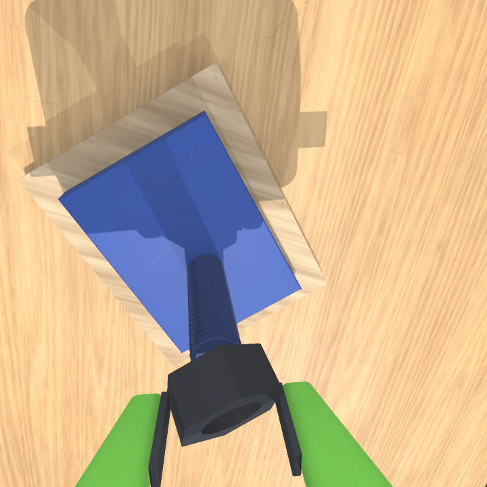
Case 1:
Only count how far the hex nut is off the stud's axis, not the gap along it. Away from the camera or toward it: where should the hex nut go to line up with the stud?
Away from it

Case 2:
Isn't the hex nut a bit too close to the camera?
Yes

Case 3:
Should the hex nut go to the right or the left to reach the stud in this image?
The right

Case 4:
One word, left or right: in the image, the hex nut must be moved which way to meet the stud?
right

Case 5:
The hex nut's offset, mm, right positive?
-1.5 mm

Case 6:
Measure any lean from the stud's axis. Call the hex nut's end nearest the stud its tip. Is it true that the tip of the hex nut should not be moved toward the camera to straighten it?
Yes

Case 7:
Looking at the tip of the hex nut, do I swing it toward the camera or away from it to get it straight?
Away

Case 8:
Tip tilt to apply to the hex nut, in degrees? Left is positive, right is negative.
-14°

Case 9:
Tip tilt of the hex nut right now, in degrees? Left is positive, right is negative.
+14°

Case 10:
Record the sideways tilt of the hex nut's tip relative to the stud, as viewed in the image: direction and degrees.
Left, 14°
